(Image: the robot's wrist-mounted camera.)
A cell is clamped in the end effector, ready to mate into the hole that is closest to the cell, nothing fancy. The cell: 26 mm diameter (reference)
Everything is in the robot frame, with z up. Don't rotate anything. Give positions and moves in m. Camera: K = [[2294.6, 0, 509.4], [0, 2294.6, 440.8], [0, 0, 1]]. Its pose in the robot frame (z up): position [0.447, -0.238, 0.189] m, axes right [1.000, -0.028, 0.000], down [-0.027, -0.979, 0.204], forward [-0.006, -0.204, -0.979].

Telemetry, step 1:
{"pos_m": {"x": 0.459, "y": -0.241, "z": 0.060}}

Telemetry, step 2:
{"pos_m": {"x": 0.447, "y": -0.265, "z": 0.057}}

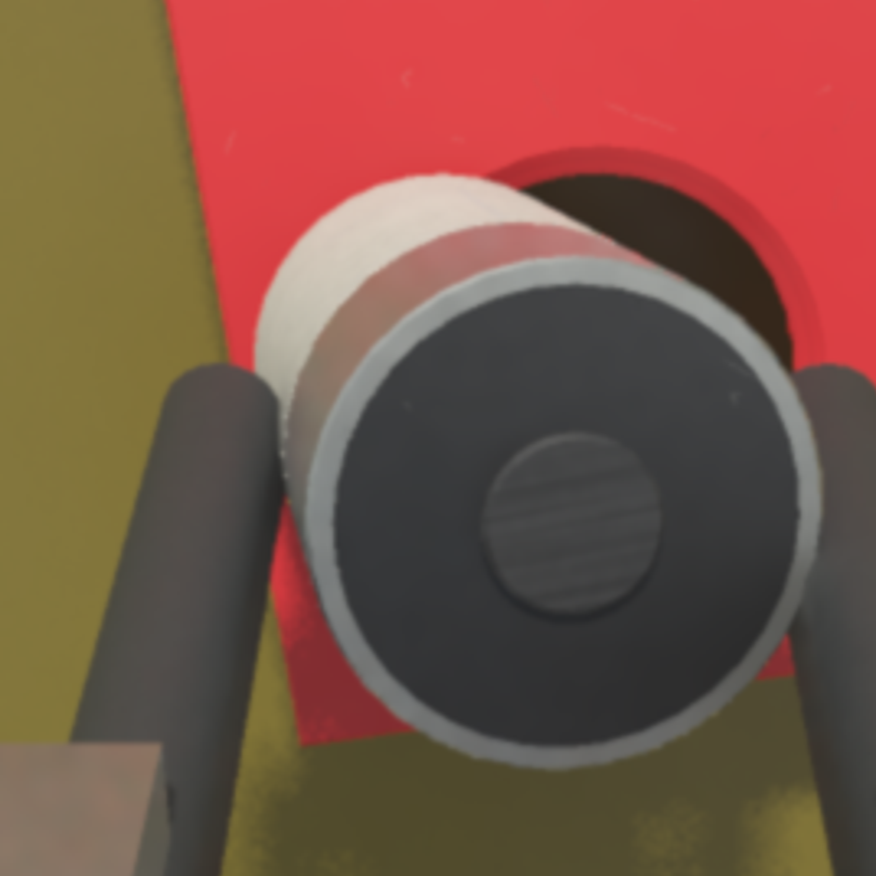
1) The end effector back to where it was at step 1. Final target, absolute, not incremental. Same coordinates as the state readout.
{"x": 0.459, "y": -0.241, "z": 0.060}
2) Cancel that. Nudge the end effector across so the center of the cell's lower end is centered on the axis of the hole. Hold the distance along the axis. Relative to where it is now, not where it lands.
{"x": 0.011, "y": -0.002, "z": 0.000}
